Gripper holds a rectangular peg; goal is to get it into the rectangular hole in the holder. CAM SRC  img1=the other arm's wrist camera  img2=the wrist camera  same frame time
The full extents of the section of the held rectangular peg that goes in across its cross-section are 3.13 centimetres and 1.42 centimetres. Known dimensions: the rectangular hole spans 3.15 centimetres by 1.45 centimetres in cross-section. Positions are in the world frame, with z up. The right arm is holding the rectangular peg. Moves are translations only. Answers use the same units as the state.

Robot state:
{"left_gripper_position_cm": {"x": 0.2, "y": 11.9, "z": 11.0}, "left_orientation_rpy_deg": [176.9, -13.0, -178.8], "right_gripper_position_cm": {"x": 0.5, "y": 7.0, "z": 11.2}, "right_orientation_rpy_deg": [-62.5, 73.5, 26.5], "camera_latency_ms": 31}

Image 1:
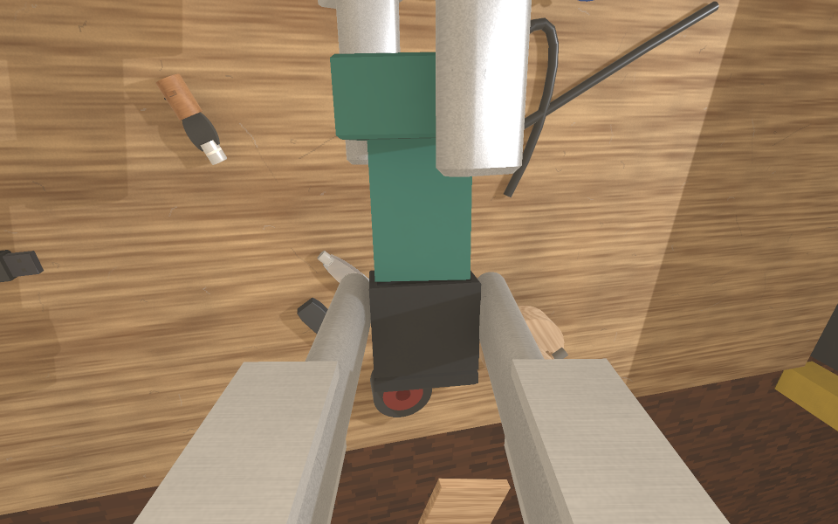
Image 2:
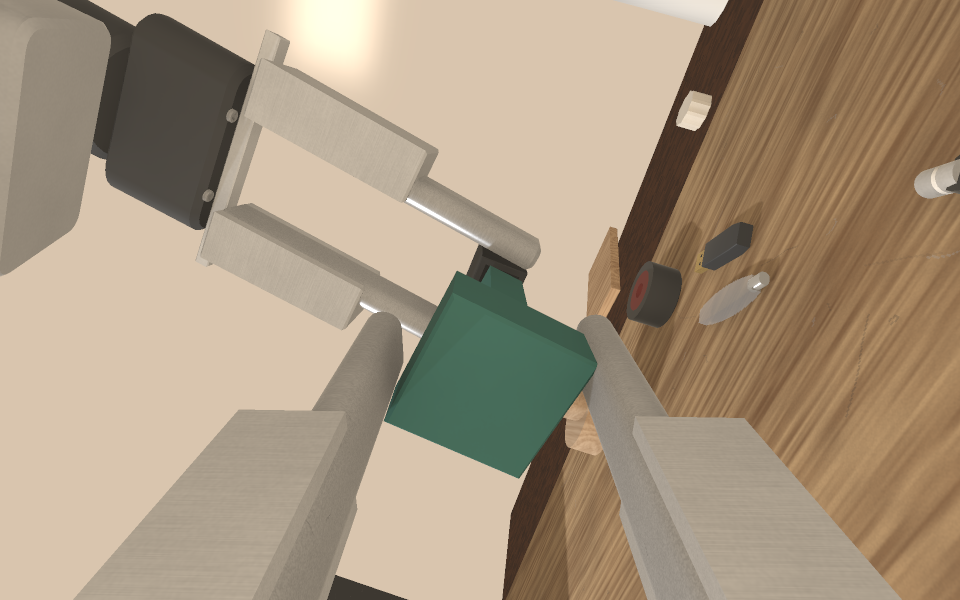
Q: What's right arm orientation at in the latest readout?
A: [-62.5, 73.5, 26.5]
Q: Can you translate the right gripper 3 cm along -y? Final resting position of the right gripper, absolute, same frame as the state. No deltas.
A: {"x": 0.5, "y": 4.0, "z": 11.2}
